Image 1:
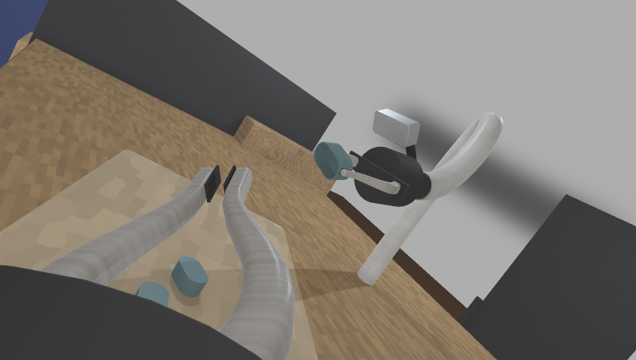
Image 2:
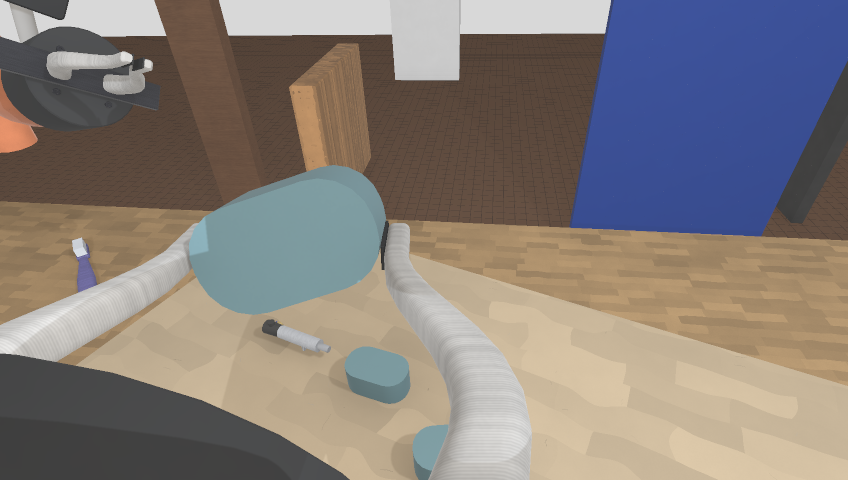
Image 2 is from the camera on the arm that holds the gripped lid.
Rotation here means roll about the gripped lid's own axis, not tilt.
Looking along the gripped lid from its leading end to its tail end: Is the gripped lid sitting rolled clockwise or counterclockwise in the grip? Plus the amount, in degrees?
Clockwise, 18°
